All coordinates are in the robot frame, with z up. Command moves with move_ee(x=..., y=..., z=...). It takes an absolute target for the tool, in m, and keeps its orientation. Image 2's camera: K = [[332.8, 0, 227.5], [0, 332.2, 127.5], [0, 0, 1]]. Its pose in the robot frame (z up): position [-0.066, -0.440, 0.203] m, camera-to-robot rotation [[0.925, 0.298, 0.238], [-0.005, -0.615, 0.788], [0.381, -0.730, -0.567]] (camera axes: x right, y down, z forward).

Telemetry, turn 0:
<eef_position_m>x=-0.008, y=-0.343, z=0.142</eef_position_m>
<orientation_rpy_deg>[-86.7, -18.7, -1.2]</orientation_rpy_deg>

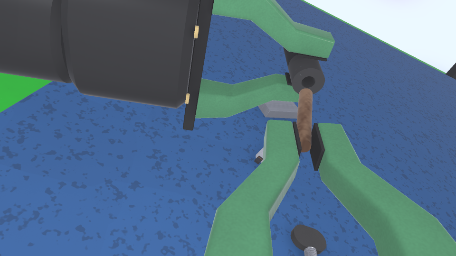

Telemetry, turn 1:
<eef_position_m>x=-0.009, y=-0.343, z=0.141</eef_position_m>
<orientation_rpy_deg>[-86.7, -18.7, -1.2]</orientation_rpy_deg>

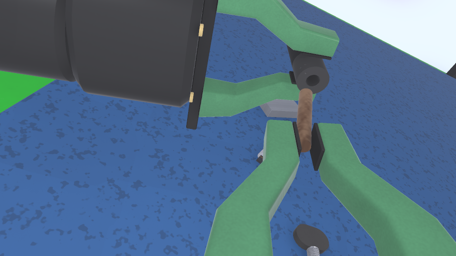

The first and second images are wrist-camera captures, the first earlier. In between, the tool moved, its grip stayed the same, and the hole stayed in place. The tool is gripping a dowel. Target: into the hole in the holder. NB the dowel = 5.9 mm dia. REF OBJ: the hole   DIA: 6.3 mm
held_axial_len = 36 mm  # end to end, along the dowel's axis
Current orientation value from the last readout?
[-86.7, -18.7, -1.2]
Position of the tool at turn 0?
x=-0.008, y=-0.343, z=0.142
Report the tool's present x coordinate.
-0.009
